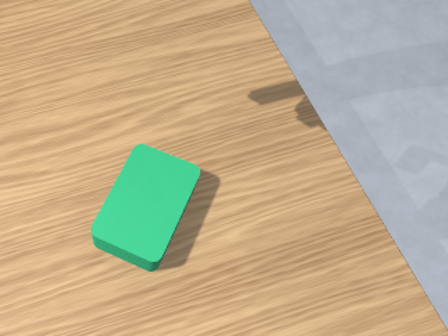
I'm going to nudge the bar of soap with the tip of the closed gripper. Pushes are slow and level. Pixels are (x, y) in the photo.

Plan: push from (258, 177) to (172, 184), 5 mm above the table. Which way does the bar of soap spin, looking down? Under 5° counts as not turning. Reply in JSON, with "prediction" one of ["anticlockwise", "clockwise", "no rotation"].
{"prediction": "anticlockwise"}
